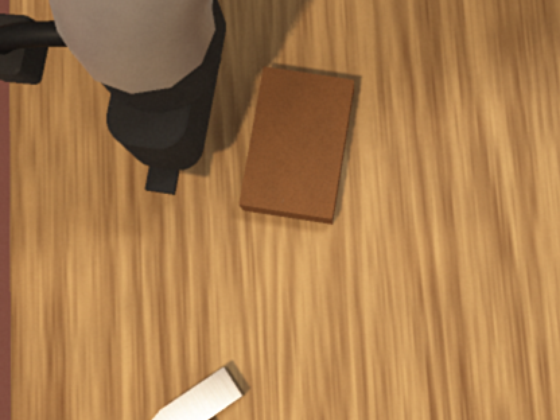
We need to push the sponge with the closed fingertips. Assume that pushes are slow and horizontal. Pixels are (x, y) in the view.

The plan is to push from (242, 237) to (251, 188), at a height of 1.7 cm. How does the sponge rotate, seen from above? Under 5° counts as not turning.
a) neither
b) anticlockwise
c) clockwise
c
